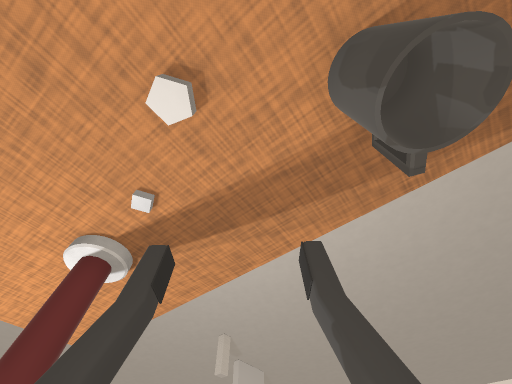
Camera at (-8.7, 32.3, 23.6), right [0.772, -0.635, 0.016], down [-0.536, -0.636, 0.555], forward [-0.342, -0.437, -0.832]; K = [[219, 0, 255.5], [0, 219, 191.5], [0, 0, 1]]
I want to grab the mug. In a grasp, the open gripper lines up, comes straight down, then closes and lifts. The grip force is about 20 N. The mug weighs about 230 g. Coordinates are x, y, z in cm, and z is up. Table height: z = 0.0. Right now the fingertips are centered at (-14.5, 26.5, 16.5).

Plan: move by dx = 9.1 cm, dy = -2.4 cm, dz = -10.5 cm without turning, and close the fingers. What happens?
It's held firmly, and lifts cleanly.
